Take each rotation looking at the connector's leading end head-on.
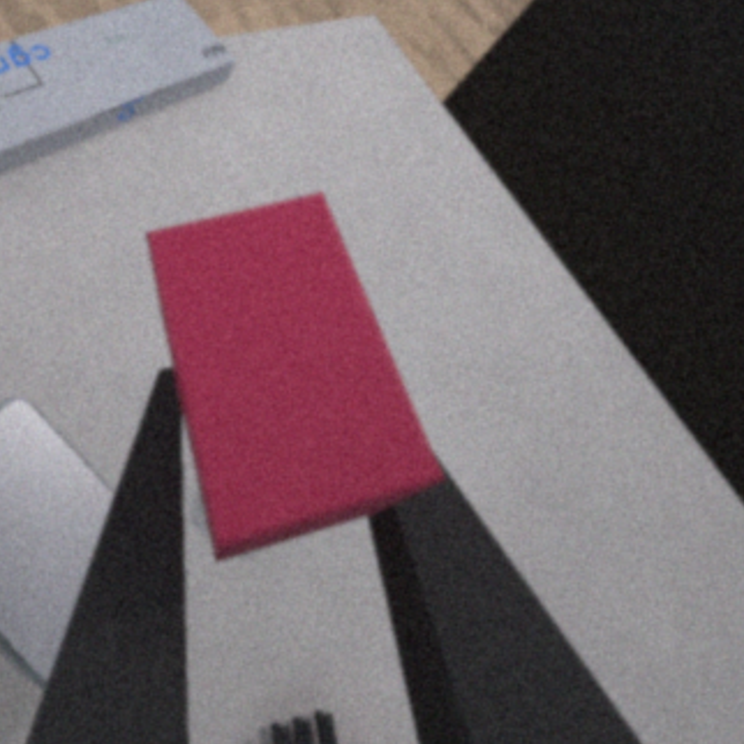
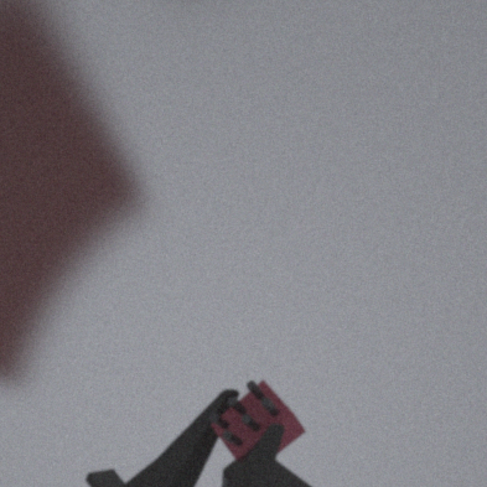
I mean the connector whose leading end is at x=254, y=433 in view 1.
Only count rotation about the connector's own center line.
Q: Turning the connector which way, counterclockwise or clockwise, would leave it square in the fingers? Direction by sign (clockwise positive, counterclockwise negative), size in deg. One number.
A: -11
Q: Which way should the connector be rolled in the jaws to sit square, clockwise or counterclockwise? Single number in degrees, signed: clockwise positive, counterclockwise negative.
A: -11
